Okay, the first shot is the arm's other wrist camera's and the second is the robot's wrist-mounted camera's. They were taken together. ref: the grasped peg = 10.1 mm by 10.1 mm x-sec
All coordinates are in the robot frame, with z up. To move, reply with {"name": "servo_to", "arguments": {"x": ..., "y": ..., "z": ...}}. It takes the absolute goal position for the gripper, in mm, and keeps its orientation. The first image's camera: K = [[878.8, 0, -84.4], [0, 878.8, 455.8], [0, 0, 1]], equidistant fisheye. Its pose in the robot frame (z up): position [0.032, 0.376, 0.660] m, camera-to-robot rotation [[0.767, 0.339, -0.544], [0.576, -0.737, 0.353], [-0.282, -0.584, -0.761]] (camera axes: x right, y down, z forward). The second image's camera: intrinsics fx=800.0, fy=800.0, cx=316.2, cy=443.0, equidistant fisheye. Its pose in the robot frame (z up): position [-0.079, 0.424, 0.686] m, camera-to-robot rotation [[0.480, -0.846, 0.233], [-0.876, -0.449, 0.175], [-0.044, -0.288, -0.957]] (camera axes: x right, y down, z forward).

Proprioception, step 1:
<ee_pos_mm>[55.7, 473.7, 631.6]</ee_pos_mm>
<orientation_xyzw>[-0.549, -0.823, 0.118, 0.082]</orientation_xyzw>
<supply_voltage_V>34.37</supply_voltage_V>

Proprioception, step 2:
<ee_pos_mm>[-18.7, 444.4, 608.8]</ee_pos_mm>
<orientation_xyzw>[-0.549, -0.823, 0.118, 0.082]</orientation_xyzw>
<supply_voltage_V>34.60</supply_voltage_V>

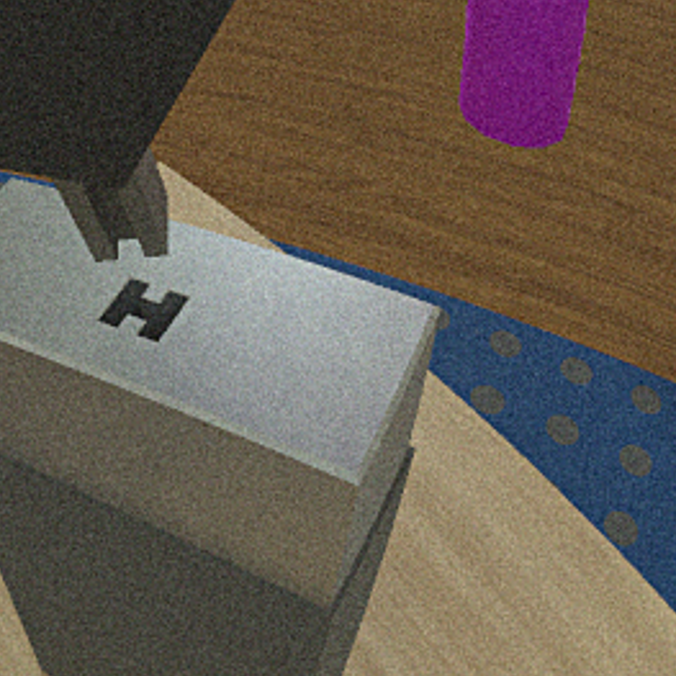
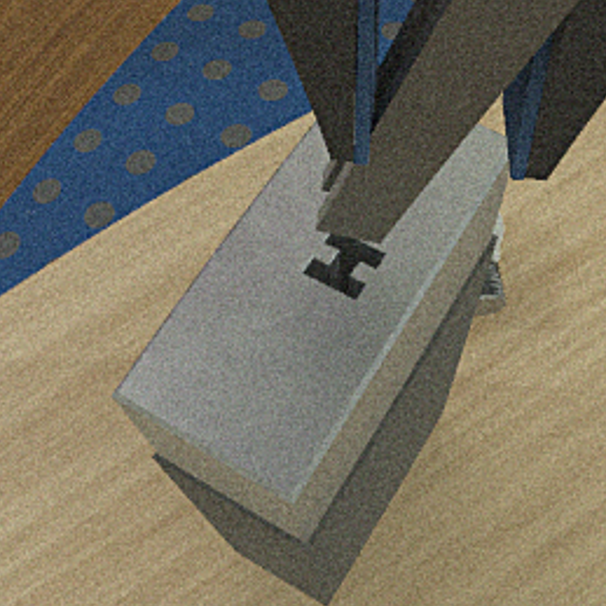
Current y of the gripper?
444.4
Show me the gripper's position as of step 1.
[55.7, 473.7, 631.6]
